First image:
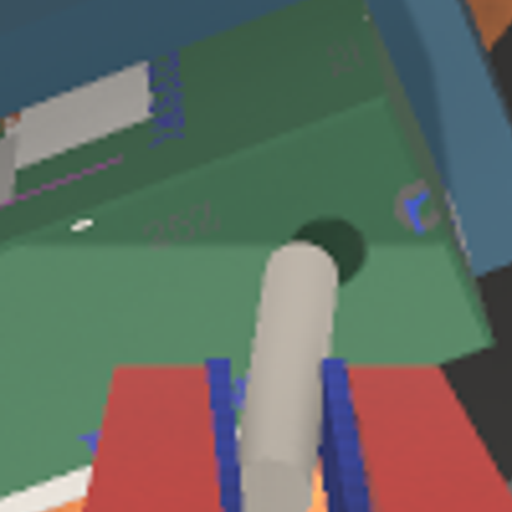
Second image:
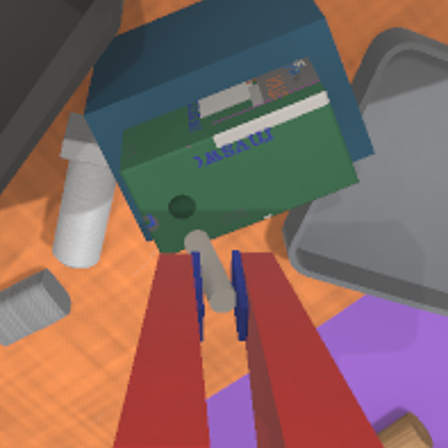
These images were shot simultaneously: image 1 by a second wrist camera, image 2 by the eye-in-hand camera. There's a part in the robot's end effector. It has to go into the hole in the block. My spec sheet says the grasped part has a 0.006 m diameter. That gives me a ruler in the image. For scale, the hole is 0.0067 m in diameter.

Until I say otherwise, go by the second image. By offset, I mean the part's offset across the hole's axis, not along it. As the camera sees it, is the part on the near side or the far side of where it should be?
the far side

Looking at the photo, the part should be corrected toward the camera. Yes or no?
Yes

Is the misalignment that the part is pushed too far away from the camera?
Yes

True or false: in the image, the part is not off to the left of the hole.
True

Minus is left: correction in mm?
-2.8 mm

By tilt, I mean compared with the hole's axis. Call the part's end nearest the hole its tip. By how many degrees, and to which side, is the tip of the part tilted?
9° to the left

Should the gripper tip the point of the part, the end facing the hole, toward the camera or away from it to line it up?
Toward the camera
